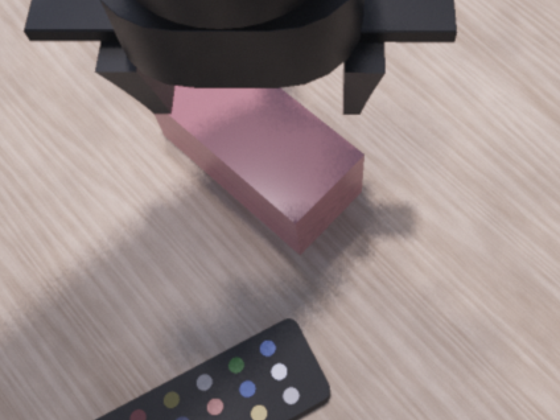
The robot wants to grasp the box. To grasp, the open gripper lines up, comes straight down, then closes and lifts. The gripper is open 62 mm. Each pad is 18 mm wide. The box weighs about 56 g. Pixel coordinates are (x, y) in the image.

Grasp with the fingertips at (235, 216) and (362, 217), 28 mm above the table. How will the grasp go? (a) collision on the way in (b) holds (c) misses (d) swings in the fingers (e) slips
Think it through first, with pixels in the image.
Way in: clear.
The fingers overlap it by 16 mm from their tips.
They meet a corner or a slope.
That's too steep for friction to hold.
Answer: e
